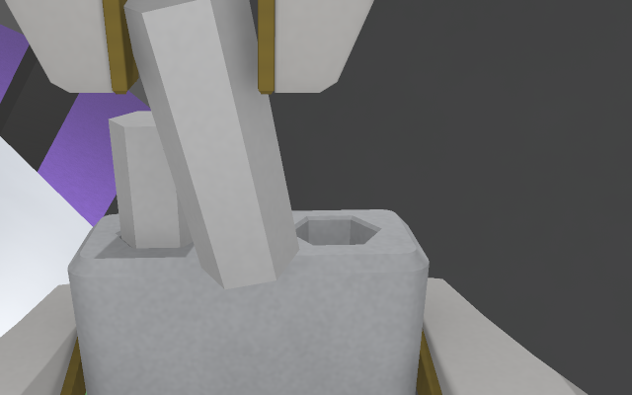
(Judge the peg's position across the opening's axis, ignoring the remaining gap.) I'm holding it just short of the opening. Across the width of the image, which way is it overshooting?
To the left.
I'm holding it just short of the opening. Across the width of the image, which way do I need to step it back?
To the right.
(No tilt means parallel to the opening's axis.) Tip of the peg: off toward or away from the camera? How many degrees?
Away, 13°
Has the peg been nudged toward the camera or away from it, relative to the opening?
Toward it
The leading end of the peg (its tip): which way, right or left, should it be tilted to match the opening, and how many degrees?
Left, 10°
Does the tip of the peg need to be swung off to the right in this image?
No.
